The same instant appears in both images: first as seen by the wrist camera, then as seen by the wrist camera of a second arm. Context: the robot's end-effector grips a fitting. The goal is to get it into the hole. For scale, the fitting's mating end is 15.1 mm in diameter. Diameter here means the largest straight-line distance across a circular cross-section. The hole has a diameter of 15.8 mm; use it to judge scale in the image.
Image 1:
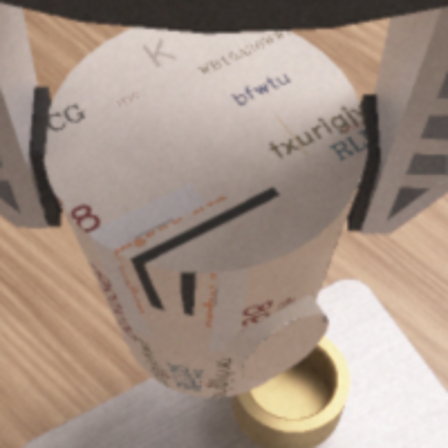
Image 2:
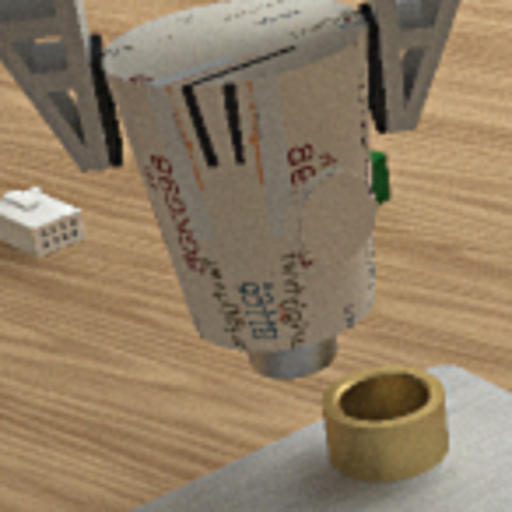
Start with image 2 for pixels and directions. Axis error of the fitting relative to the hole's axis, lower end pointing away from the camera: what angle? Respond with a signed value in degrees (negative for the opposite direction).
0
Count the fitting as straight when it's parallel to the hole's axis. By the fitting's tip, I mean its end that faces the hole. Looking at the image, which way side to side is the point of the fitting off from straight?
Right
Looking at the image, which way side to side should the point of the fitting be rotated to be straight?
Left
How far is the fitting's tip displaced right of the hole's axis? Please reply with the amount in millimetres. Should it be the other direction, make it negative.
-14.0
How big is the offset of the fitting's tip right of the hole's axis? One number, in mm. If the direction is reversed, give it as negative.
-14.0
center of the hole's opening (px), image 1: [291, 377]
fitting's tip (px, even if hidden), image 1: [215, 341]
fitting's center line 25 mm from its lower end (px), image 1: [211, 263]
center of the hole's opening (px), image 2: [383, 395]
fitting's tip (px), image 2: [294, 358]
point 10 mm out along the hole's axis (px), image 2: [377, 343]
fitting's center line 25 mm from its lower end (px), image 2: [268, 221]
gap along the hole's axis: 8.1 mm
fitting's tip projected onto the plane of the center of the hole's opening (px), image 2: [300, 400]
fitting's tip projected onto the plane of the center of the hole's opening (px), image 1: [214, 362]
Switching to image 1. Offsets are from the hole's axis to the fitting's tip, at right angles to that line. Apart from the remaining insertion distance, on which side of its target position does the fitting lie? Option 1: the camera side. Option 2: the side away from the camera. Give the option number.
2
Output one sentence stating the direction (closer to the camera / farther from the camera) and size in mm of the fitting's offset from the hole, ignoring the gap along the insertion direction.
The fitting is 1.2 mm farther from the camera.
